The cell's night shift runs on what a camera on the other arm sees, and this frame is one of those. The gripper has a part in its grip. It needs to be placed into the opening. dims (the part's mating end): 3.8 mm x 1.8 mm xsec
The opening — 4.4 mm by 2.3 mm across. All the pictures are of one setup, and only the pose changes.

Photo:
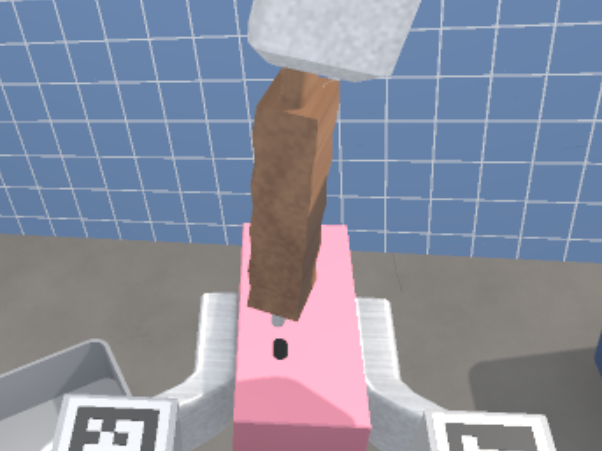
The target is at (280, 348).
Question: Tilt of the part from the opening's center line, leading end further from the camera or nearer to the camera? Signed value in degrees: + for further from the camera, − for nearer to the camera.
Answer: 4
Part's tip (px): (280, 317)
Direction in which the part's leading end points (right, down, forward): [0.02, 0.69, 0.72]

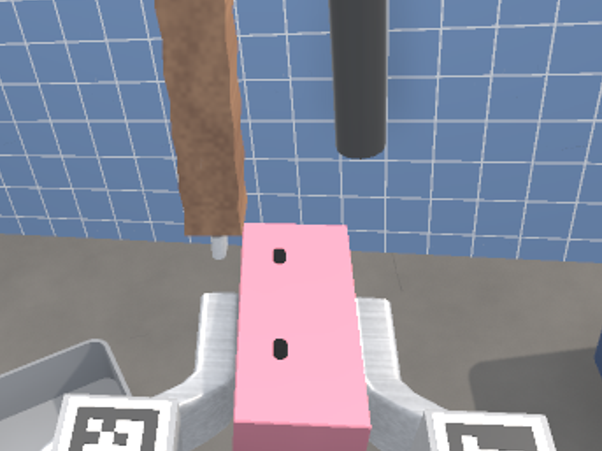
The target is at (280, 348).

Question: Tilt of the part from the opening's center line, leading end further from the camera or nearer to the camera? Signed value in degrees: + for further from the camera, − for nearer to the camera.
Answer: -4
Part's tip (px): (220, 251)
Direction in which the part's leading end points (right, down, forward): [0.09, 0.80, 0.60]

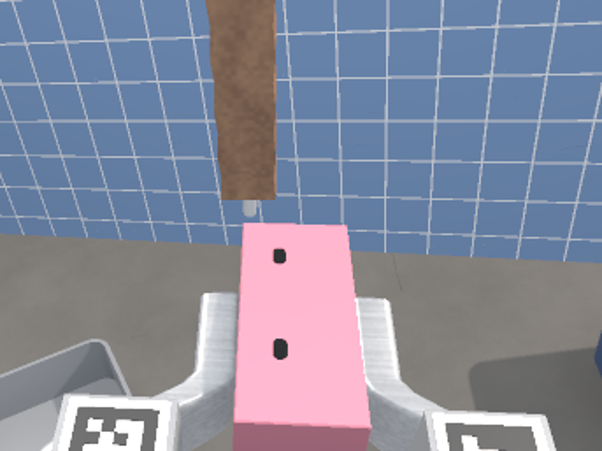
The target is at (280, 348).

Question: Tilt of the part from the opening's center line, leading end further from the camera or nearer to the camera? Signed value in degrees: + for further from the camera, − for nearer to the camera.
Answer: 7
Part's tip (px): (250, 207)
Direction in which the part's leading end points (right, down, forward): [0.07, 0.66, 0.74]

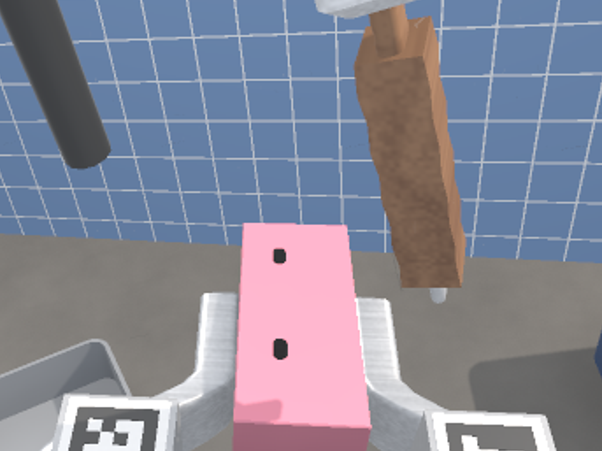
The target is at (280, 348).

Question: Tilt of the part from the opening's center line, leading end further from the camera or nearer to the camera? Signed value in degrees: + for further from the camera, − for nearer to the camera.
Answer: 5
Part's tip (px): (439, 292)
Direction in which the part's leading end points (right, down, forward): [0.33, 0.70, 0.63]

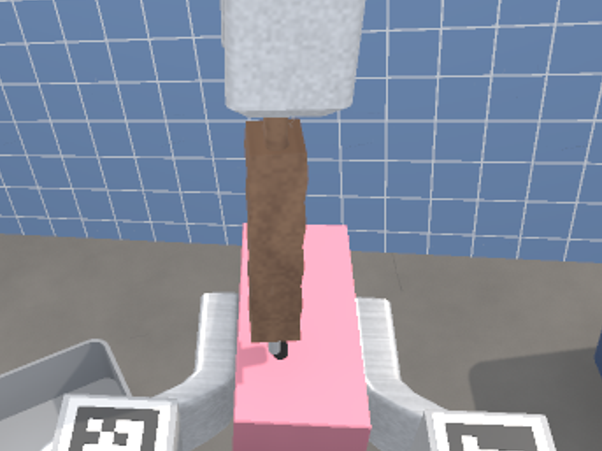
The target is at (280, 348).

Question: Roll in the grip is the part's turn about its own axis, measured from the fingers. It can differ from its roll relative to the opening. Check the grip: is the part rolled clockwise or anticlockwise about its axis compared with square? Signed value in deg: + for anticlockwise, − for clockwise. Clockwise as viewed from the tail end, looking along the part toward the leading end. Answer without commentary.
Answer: 0

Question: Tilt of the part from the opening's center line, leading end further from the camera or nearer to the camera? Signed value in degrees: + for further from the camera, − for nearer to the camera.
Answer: 0
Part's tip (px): (273, 345)
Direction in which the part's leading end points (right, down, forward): [0.06, 0.75, 0.66]

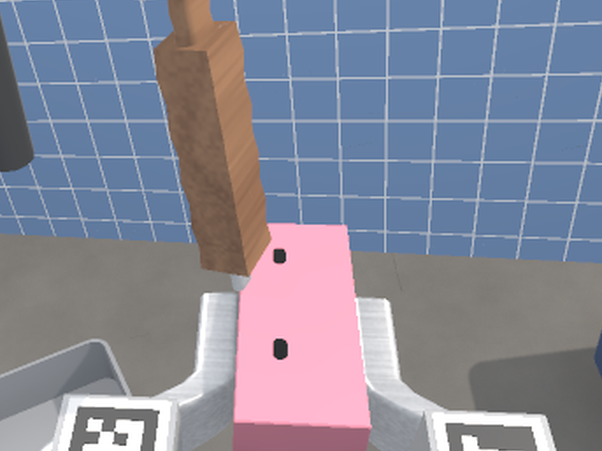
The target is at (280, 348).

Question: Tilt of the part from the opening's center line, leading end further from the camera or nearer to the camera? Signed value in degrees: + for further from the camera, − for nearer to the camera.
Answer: -2
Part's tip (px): (242, 282)
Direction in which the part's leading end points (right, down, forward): [0.17, 0.76, 0.62]

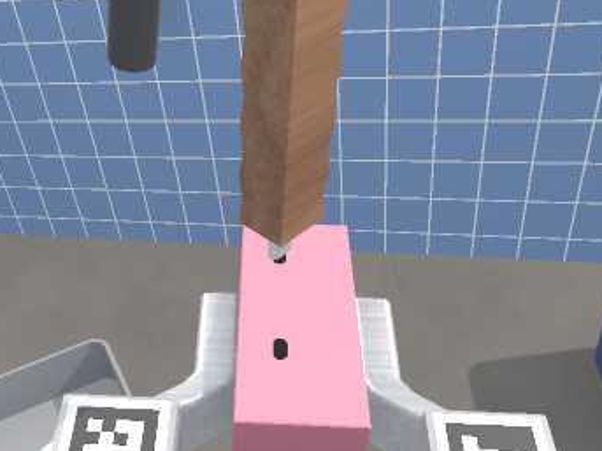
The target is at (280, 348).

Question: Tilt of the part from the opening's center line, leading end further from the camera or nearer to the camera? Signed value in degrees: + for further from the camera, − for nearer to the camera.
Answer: 0
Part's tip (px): (279, 251)
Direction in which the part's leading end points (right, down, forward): [0.02, 0.75, 0.67]

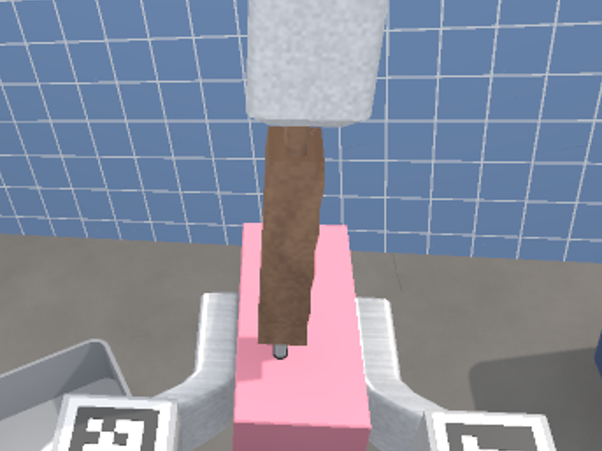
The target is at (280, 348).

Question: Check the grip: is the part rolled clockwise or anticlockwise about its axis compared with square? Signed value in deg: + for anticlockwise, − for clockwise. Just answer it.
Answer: 0

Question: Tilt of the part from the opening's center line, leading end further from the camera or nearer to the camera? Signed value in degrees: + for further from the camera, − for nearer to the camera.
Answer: 0
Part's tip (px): (280, 348)
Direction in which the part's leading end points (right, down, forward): [0.02, 0.75, 0.67]
